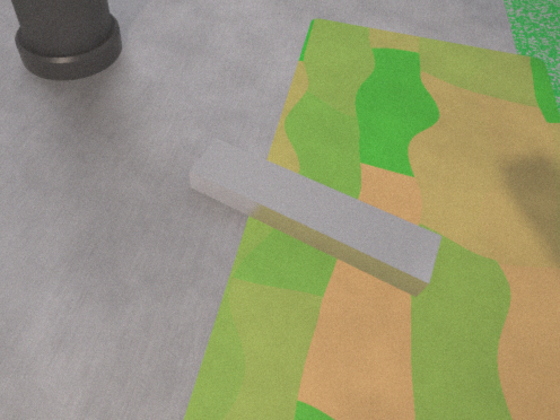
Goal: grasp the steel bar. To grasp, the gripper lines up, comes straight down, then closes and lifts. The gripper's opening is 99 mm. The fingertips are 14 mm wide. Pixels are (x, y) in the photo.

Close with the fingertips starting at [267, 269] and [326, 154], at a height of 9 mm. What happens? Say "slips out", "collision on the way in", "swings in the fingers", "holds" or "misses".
holds
